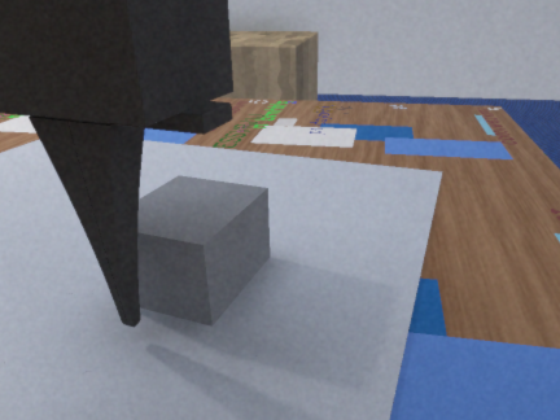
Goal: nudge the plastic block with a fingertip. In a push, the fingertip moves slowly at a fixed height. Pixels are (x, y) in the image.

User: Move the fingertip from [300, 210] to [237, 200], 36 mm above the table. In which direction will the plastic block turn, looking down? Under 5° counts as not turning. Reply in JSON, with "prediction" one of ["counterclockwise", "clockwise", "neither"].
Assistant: {"prediction": "counterclockwise"}

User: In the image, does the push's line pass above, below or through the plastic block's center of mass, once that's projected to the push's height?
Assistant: Above it

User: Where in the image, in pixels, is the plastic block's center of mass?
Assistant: [193, 242]
